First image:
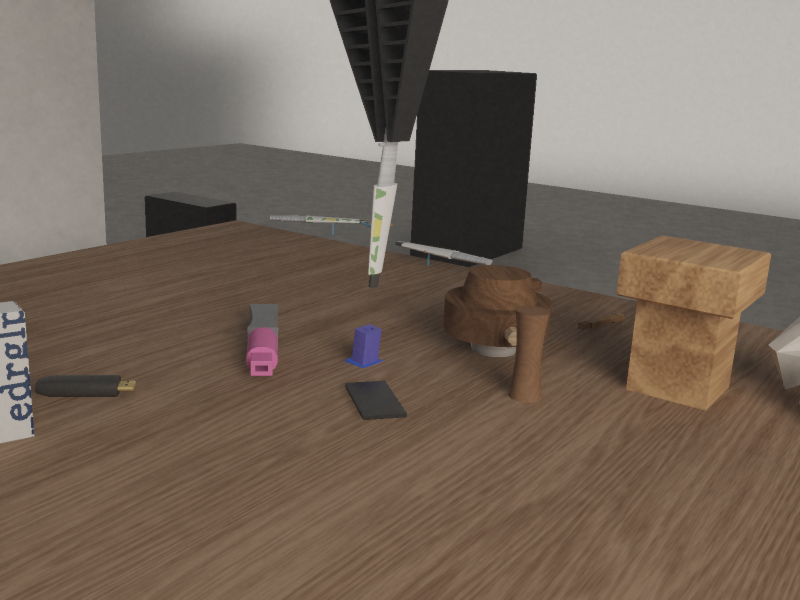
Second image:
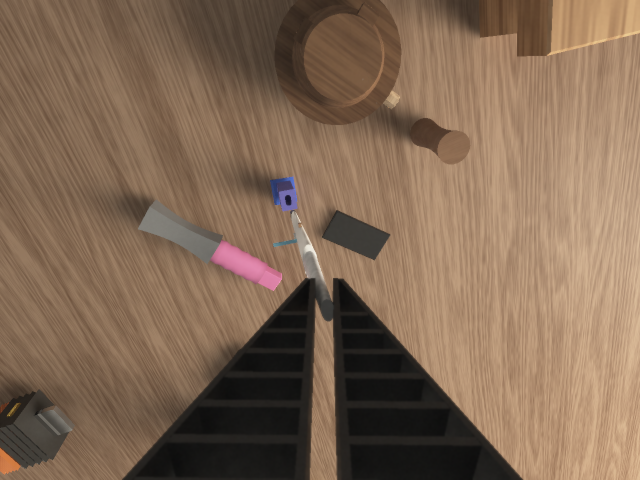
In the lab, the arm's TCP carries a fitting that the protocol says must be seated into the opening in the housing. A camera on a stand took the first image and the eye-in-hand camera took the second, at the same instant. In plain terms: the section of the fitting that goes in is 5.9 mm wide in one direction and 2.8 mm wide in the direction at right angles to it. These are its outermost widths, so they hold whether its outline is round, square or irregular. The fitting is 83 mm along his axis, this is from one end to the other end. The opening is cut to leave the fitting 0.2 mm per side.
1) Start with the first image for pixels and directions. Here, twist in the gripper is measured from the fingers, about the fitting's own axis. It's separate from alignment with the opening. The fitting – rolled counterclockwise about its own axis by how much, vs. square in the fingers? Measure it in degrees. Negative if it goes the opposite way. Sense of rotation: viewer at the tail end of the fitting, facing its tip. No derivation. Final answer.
7
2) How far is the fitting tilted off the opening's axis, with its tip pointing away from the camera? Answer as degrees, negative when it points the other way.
0
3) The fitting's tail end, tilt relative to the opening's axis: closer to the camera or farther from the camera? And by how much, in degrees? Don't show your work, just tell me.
0 degrees
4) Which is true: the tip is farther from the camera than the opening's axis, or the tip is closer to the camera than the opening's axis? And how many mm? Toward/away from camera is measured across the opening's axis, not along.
Farther, 0.1 mm
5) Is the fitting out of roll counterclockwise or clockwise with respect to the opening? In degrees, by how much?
0 degrees
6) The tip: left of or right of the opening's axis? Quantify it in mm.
Left, 0.2 mm
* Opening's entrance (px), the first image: x=368, y=329
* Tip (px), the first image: x=373, y=286
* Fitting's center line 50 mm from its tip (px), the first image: x=384, y=190
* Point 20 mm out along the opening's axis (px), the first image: x=372, y=292
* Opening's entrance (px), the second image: x=288, y=200
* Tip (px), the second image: x=293, y=215
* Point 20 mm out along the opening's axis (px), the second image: x=292, y=212
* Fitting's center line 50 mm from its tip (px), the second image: x=309, y=260
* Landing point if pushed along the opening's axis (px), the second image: x=288, y=200
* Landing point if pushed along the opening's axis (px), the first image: x=368, y=329
